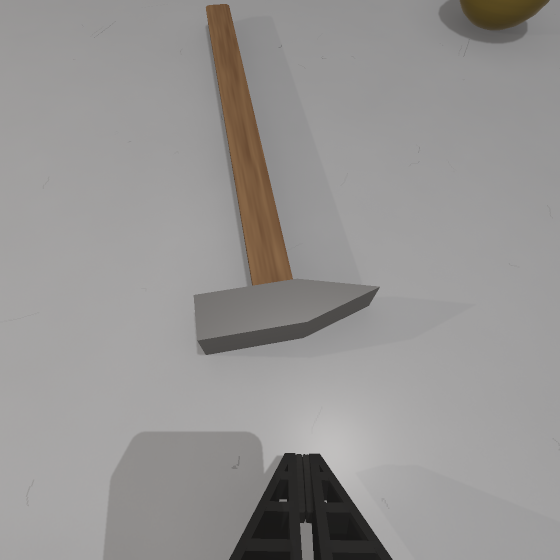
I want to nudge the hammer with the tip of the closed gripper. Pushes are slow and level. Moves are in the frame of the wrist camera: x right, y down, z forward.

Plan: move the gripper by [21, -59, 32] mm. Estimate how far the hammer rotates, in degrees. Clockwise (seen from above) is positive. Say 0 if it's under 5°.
-14
